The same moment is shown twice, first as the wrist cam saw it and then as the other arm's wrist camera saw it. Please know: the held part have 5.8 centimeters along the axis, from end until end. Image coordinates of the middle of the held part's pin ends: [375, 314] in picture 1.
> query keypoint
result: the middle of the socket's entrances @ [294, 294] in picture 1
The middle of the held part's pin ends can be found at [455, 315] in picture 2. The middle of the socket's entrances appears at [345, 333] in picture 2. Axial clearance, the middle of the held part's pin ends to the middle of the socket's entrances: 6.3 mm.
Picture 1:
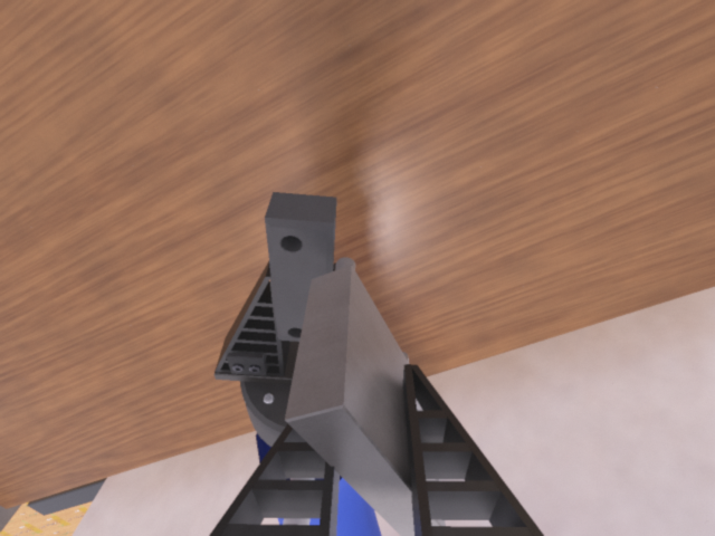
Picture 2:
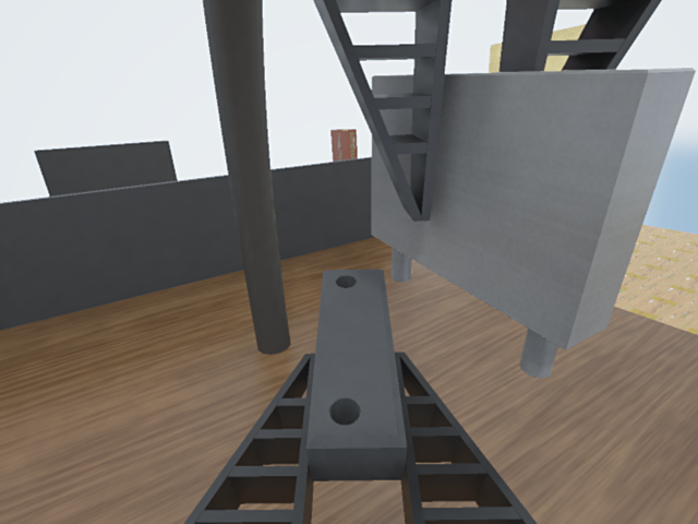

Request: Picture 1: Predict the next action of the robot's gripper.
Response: Tilt the held part's tail end 7.9° away from the camera, pivoting on its leading end. Roll it 29.7° clockwise, as seen from its tail end. Move the held part 29.6 mm left. Then guide it straight in.
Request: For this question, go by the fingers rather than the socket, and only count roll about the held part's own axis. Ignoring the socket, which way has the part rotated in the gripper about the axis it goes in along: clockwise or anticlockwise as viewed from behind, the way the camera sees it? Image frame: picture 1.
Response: anticlockwise
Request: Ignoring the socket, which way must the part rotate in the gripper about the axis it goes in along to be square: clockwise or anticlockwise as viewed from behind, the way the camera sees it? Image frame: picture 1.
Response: clockwise
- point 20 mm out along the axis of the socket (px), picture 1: [285, 340]
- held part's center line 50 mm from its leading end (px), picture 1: [378, 453]
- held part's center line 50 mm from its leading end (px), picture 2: [480, 115]
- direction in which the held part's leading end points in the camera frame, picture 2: [0.03, 0.89, 0.45]
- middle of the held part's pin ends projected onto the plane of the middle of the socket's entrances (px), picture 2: [452, 332]
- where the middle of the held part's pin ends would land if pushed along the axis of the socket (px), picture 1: [375, 300]
